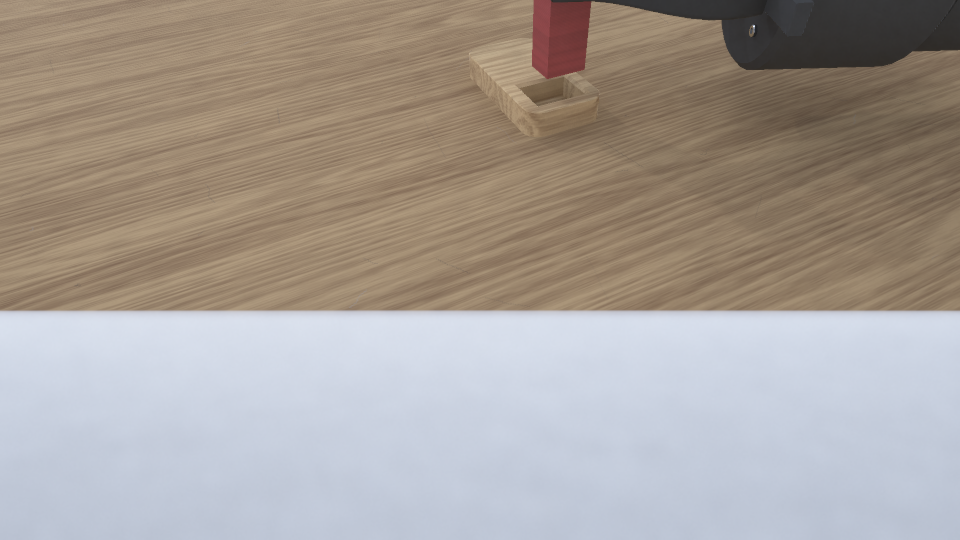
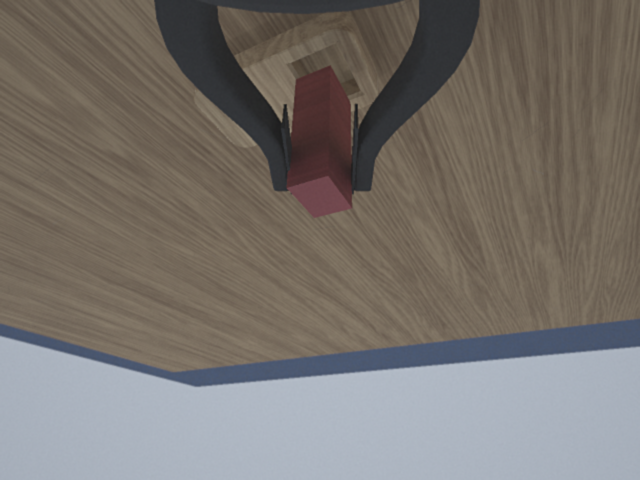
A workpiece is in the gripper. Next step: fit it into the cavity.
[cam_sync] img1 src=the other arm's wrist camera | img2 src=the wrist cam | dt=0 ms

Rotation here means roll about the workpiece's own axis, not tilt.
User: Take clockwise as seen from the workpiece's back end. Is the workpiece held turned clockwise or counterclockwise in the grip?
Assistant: Counterclockwise
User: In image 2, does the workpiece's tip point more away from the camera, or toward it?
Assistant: Away
